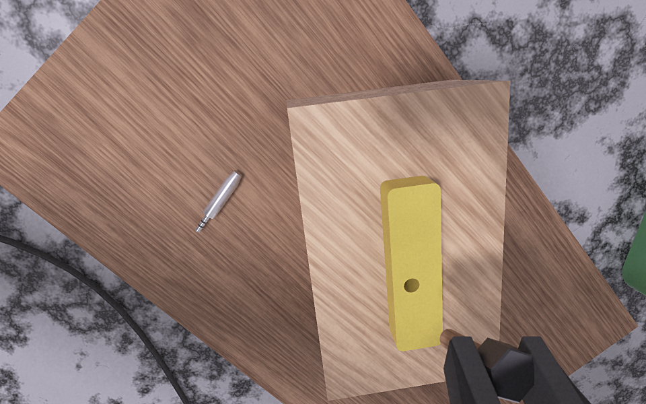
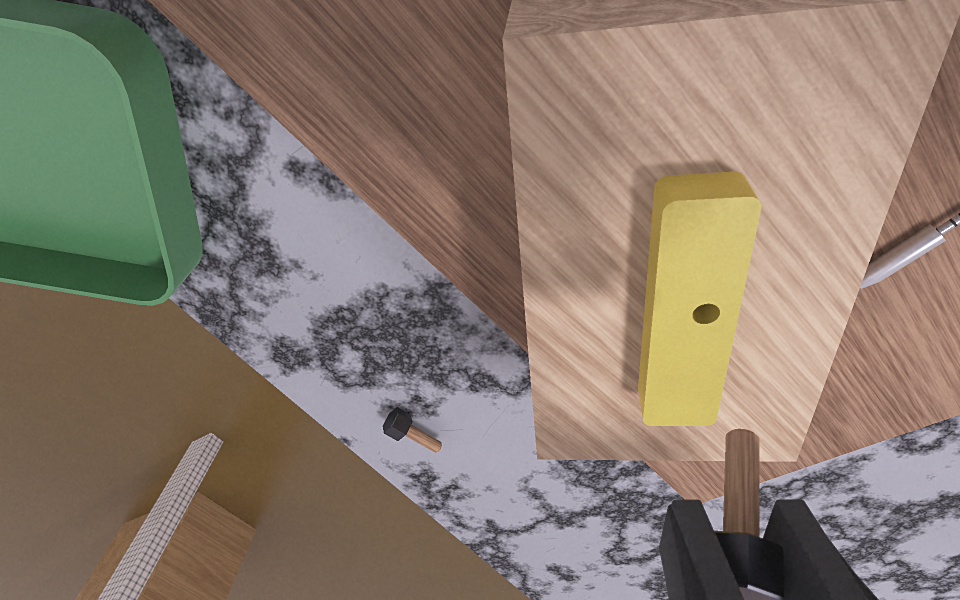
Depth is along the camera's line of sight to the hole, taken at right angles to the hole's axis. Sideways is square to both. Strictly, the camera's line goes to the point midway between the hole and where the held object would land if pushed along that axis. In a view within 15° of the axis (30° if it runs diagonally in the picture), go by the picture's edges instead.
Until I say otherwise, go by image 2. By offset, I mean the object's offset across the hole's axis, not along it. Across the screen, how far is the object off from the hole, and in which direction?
0.9 mm to the left
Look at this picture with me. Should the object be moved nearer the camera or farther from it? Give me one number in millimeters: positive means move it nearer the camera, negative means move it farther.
+1.8 mm
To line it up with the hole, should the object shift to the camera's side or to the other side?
the camera's side
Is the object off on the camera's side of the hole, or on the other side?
the other side
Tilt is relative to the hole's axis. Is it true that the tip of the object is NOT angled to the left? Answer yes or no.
yes
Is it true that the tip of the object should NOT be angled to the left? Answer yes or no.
no
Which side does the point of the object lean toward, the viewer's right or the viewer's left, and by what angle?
The viewer's right, 17°
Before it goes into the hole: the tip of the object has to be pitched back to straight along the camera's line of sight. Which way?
Away from the lens
